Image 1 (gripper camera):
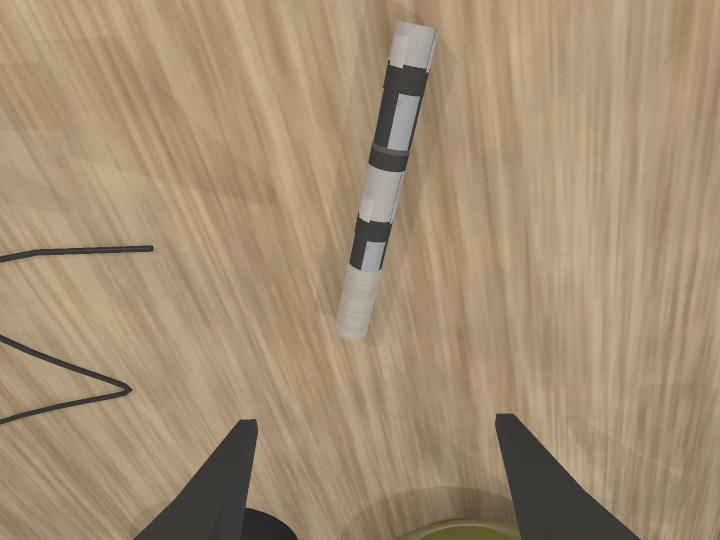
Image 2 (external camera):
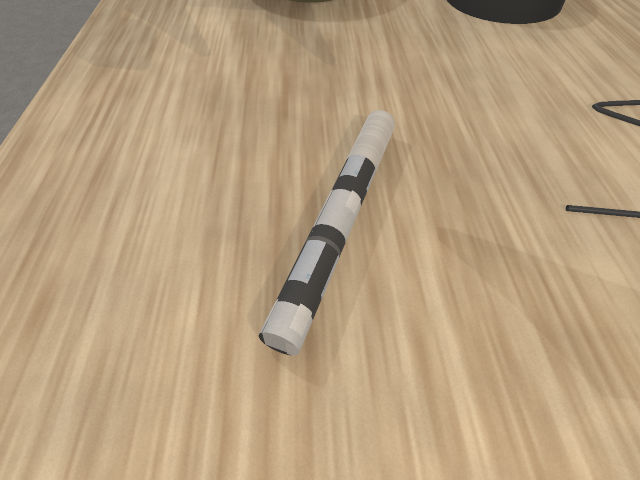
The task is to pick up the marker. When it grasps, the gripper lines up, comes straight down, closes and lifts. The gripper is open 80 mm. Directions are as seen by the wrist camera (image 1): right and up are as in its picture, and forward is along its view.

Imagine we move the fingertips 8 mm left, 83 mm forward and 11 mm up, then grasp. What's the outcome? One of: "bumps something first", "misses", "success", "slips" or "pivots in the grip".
misses

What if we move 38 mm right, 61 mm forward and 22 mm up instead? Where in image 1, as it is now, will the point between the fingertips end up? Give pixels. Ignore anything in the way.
(452, 330)
